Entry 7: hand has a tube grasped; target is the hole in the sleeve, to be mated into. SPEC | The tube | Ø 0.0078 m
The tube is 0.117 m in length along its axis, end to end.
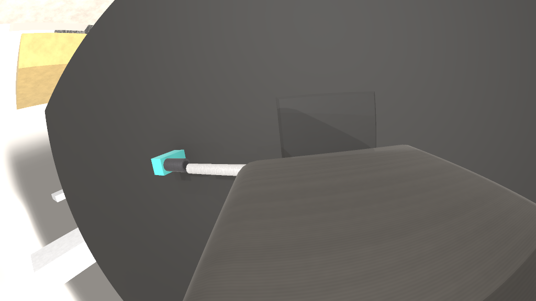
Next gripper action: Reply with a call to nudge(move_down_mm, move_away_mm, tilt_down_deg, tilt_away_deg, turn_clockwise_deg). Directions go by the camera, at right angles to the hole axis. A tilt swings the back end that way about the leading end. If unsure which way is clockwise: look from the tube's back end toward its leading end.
nudge(-2.4, 4.4, 0, 0, 0)
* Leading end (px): (189, 168)
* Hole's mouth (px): (186, 165)
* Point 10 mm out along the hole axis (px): (195, 165)
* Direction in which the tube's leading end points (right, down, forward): [-0.93, 0.02, 0.36]
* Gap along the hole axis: 8.0 mm
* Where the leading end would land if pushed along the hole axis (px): (182, 168)
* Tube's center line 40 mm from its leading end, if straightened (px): (232, 169)
